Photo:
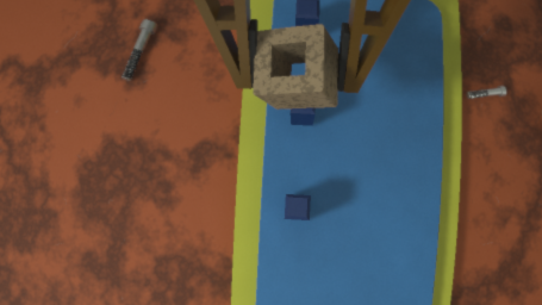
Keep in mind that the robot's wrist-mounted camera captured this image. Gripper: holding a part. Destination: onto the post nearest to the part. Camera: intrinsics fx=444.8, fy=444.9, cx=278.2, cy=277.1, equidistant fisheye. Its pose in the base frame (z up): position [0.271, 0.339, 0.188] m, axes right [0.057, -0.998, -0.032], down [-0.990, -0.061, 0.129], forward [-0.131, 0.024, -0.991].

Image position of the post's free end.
(303, 101)

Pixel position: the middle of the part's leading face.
(306, 77)

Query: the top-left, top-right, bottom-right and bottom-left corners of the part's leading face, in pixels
(277, 51), (338, 46), (337, 107), (274, 109)

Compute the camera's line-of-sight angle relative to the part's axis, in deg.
25

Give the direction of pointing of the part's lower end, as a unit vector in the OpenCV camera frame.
[0.35, -0.12, 0.93]

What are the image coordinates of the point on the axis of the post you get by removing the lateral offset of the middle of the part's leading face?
(305, 76)

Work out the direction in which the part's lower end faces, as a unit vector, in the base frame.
[0.01, -0.32, -0.95]

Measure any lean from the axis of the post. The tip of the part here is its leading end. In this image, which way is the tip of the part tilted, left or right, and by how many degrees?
Right, 18 degrees

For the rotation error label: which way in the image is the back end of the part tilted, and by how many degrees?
Left, 18°

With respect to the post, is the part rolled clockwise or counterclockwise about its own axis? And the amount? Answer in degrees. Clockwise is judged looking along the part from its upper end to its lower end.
1° counterclockwise

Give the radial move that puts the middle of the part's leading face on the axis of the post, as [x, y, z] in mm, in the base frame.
[0.6, 0.4, 0.0]
